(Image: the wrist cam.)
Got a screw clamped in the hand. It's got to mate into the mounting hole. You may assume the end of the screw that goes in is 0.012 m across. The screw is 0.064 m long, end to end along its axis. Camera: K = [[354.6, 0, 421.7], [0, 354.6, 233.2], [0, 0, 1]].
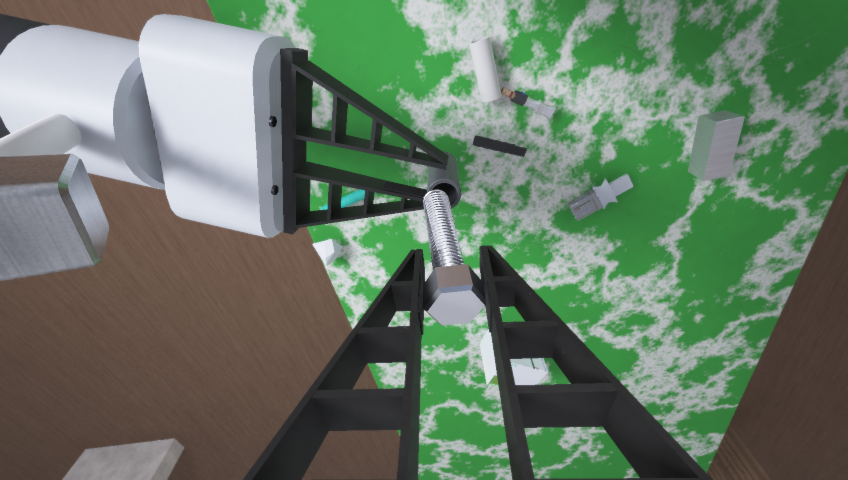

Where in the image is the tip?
[435, 199]
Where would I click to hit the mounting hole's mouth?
[444, 195]
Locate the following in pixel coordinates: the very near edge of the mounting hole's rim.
[443, 182]
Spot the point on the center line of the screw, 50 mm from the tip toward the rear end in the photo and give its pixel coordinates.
[450, 277]
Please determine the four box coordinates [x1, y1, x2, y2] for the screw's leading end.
[423, 189, 448, 209]
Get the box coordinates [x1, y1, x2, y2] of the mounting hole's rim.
[430, 182, 457, 207]
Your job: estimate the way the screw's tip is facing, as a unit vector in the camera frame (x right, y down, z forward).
[-0.07, -0.63, 0.77]
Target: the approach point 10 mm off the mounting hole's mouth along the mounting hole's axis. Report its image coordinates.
[444, 204]
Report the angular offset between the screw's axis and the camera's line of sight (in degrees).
34.1 degrees
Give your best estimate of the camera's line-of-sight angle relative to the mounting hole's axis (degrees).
24.9 degrees
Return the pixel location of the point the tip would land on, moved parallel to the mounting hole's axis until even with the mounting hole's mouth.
[435, 196]
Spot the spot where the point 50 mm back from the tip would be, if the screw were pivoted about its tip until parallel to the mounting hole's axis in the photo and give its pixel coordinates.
[435, 263]
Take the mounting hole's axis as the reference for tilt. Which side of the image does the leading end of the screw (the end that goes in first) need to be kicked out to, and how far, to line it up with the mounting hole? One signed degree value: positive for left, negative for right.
-5.8°
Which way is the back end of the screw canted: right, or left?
It's canted right.
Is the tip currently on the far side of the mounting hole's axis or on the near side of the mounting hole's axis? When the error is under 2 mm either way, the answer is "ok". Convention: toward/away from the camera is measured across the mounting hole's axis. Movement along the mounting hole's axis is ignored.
ok
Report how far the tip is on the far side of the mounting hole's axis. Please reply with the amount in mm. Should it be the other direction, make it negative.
0.4
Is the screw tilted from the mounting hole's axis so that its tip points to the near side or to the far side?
near side
